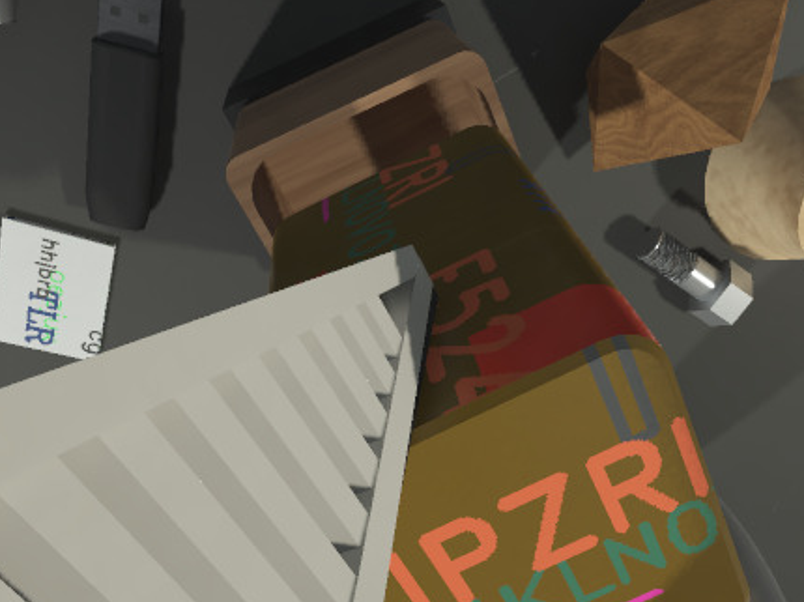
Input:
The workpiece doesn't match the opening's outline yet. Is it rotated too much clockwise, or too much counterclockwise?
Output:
It's rotated too much counterclockwise.
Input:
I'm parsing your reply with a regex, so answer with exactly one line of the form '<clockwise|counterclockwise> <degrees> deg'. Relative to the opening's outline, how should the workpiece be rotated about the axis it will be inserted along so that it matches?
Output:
clockwise 2 deg
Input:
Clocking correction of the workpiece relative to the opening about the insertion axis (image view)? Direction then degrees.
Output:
CW 2 deg
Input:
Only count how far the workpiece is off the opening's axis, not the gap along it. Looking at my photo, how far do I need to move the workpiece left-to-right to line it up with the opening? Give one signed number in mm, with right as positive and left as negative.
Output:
-1.3 mm
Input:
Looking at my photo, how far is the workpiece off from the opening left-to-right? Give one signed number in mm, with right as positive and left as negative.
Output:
+1.3 mm
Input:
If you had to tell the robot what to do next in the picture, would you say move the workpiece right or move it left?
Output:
I'd say move it left.
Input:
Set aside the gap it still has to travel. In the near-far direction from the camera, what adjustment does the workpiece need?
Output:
Move it farther from the camera.
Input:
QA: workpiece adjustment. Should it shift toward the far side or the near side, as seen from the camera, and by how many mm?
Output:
Far side, 1.0 mm
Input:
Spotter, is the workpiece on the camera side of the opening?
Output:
Yes
